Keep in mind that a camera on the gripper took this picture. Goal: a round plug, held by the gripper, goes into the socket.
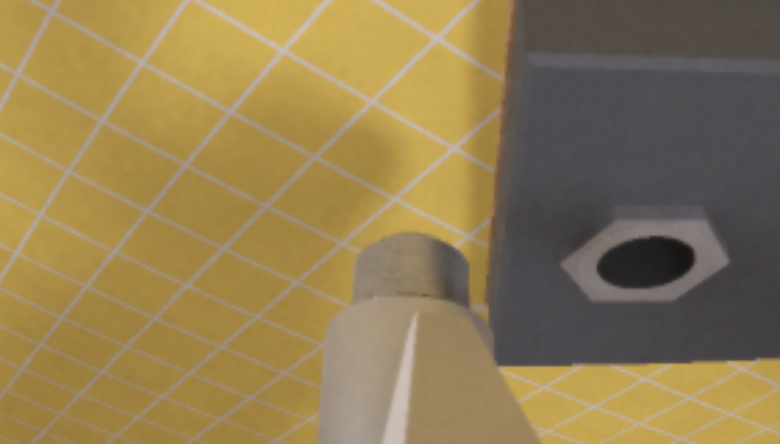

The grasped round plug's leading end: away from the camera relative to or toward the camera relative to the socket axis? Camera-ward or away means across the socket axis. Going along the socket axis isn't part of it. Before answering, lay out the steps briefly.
Tip at (412, 255), socket at (646, 263)
Gap along the axis ≈ 10.2 mm
Pushed straight in, it lands at (414, 197)
Its miss has a component of 80.1 px toward the camera
Scale that way ≈ 3.55 px/mm
Offset = 80.1 / 3.55 = 22.6 mm
Answer: toward
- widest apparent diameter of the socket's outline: 100 px
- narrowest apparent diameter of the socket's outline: 51 px
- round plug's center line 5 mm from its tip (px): (411, 285)
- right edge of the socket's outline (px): (695, 259)
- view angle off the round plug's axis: 54 degrees
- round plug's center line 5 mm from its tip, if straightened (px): (410, 286)
